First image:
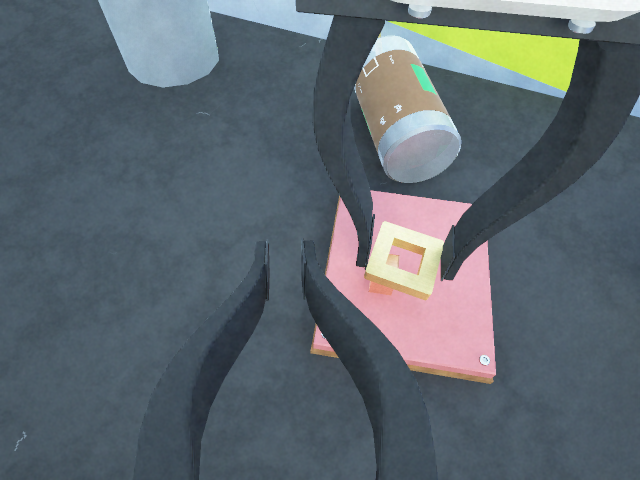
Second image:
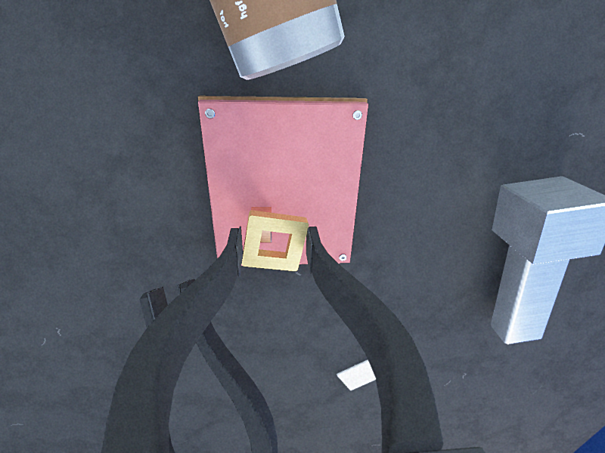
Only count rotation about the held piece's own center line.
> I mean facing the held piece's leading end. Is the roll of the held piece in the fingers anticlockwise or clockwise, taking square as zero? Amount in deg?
anticlockwise, 11°
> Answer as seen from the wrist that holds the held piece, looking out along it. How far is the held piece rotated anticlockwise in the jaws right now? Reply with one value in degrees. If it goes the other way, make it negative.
-11
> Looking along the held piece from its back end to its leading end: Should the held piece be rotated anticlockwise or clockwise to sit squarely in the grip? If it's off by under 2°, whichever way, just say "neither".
anticlockwise
